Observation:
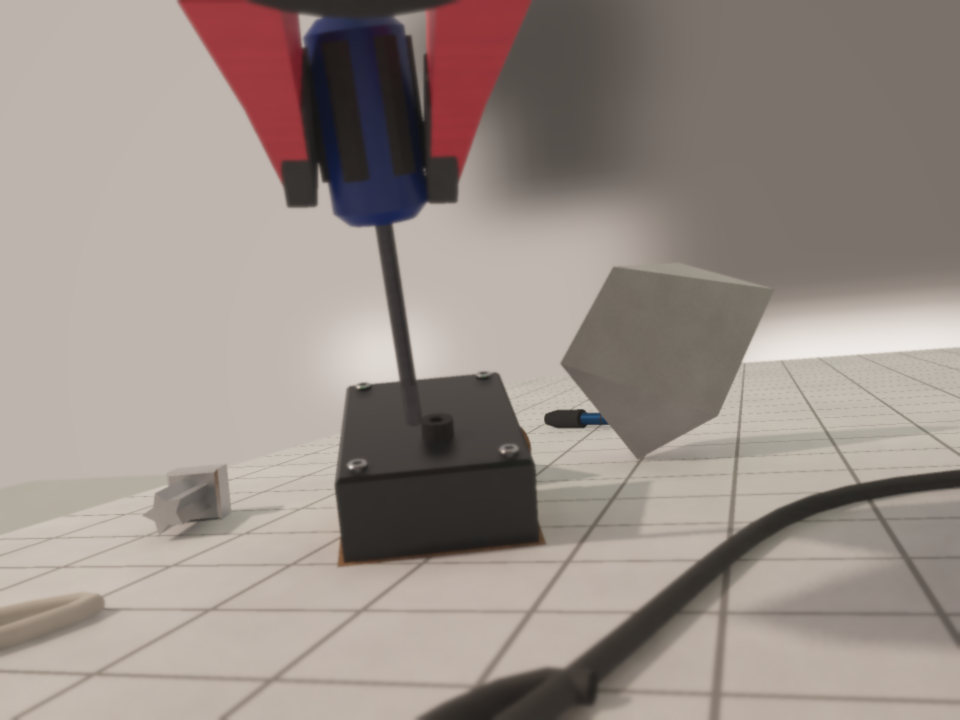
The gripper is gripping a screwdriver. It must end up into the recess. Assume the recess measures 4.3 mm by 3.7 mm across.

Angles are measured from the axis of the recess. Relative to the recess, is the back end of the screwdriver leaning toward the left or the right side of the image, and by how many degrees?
Toward the left side, 3 degrees
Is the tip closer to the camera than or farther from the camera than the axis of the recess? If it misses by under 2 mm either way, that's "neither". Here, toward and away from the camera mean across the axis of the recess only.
Closer
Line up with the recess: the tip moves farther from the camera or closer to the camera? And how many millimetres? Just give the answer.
Farther, 16.6 mm
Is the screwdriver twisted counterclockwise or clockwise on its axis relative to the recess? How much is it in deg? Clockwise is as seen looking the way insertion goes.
Unclear from this view: probably between 9° clockwise and 19° counterclockwise. I'd look again from closer, or from another side.
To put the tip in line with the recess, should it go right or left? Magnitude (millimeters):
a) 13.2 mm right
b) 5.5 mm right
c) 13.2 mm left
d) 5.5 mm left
b
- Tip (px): (414, 423)
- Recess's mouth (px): (436, 419)
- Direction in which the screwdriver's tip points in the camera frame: [0.12, 0.95, 0.30]
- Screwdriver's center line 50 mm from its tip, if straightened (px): (395, 212)
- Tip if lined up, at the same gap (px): (435, 398)
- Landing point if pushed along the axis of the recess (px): (416, 446)
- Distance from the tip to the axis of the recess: 17.5 mm
